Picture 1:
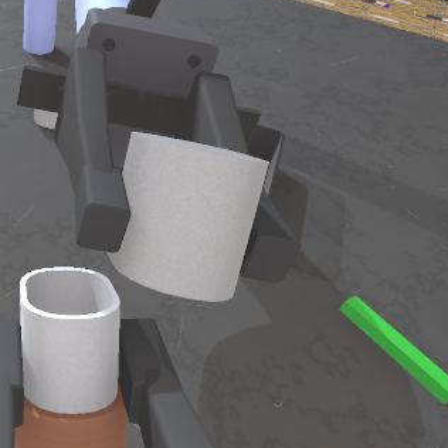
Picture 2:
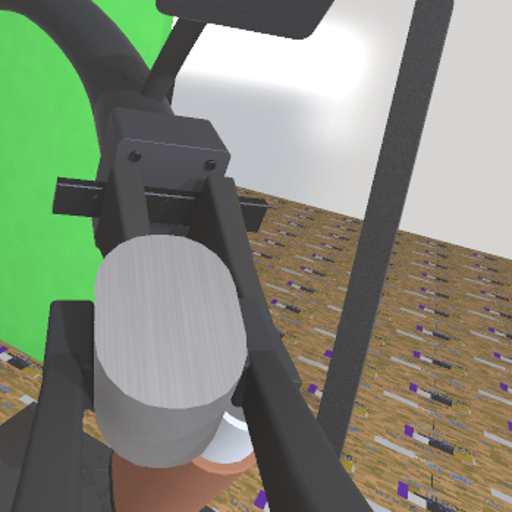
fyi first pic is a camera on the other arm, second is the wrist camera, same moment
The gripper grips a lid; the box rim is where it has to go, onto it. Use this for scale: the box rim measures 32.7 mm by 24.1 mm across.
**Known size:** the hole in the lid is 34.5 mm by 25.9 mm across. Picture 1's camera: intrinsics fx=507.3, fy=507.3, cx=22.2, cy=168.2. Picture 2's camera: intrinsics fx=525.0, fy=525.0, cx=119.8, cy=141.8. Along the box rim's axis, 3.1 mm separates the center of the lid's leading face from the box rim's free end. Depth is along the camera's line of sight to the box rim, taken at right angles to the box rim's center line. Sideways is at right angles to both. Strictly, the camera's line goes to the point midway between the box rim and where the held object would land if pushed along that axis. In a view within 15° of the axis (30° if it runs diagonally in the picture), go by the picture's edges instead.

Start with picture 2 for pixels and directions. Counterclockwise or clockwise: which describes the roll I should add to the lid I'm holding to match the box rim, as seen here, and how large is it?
Counterclockwise, 2.4°.
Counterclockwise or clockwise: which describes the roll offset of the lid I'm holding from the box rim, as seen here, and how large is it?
Clockwise, 2.4°.
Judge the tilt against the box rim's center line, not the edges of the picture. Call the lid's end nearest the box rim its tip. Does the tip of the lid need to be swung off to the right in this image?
No.
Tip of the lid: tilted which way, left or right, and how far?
8.0° to the right
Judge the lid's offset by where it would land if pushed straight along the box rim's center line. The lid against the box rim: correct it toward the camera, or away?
away
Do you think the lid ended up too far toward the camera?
Yes
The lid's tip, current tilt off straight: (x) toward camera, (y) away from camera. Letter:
y
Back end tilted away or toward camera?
toward
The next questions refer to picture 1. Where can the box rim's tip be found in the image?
[67, 290]
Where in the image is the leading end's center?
[165, 269]
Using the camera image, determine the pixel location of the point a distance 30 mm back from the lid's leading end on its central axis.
[192, 160]
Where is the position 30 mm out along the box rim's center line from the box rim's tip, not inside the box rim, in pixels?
[68, 174]
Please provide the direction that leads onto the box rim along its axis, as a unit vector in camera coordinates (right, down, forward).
[0.00, 0.99, 0.16]
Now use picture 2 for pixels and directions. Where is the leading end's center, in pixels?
[154, 380]
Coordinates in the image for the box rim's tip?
[242, 367]
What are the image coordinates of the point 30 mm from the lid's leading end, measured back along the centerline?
[166, 319]
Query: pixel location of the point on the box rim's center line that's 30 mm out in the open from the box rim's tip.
[290, 310]
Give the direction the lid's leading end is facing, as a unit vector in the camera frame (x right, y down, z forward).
[-0.04, 0.74, 0.67]
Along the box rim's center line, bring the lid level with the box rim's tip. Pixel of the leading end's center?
[151, 385]
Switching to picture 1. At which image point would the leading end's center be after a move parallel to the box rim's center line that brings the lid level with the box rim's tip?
[164, 280]
